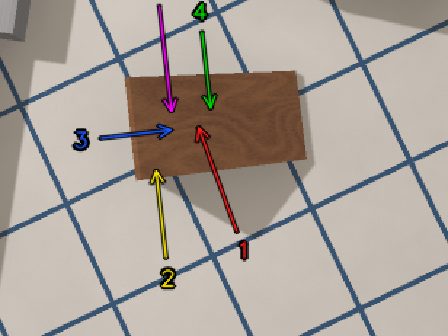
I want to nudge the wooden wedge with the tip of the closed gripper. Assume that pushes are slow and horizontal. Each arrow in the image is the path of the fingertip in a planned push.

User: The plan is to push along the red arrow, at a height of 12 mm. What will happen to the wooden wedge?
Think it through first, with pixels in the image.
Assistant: The push goes from (236, 231) to (198, 127).
In the image, it goes mostly up.
The center of mass is at (197, 125).
The push's line passes through the center of mass.
Pushing up, through the center of mass, slides it with almost no turn.
Answer: It slides along with almost no turn.
